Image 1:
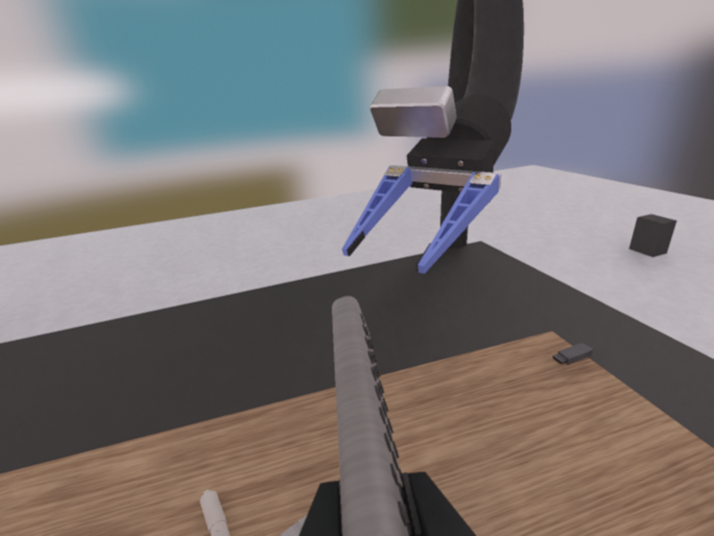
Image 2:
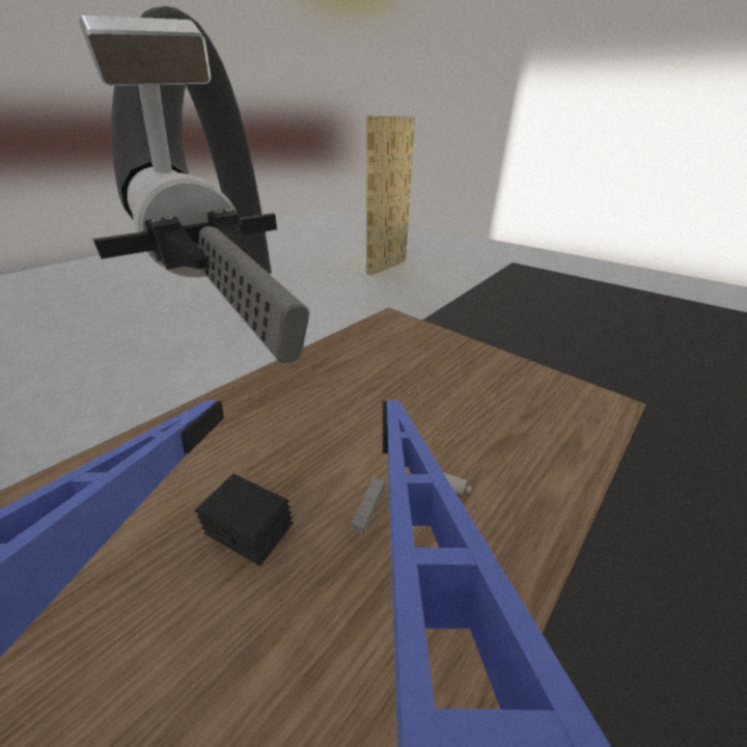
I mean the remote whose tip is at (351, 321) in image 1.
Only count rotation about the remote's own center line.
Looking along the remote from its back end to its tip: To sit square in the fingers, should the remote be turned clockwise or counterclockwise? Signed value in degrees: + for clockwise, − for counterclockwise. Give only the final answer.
16
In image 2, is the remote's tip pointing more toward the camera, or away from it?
toward
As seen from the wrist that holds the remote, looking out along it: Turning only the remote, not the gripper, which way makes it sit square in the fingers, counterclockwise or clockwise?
clockwise
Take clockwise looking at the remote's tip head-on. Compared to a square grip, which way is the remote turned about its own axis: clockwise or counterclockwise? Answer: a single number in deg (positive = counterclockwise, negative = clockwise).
-16
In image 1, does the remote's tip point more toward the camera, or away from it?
away
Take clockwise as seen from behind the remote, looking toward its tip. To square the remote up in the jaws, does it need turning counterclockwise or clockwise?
clockwise
